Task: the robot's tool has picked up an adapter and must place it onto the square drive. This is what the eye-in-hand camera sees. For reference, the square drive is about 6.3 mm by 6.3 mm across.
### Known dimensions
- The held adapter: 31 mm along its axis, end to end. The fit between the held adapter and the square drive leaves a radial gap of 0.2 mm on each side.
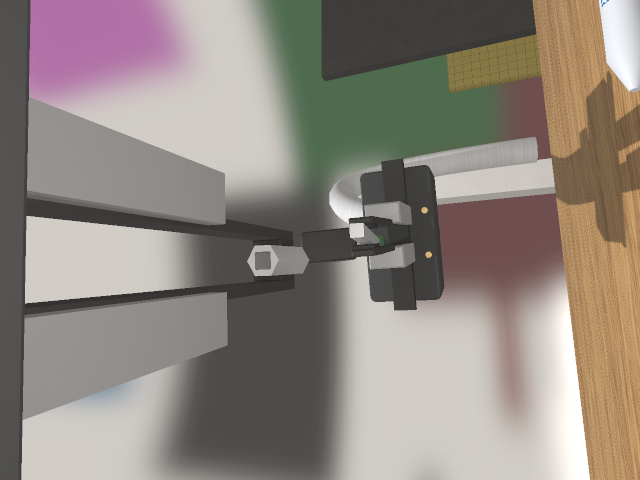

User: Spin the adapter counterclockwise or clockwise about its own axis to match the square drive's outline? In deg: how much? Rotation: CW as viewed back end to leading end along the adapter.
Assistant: 2° counterclockwise
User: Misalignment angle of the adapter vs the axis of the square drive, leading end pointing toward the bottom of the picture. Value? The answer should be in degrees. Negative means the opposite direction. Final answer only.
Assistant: -3
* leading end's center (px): (295, 260)
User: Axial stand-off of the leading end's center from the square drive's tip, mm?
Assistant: Hard to tell when looking along the axis: about 0 to 7 mm. A side view would settle it.
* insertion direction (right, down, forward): [0.23, 0.10, 0.97]
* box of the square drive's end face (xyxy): [349, 222, 364, 238]
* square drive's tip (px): (356, 230)
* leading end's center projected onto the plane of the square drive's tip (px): (296, 260)
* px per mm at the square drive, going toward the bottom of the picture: 2.3
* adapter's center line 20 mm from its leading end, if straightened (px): (281, 258)
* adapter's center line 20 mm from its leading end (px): (275, 260)
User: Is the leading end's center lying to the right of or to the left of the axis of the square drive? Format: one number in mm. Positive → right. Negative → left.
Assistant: -27.4
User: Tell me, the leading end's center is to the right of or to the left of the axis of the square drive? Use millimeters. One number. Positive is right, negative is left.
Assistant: -27.4
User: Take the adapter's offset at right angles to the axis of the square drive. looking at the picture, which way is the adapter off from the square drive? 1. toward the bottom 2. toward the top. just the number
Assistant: 1
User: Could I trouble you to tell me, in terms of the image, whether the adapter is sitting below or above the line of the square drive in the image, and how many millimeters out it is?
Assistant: Below, 13.1 mm
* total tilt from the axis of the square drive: 7°
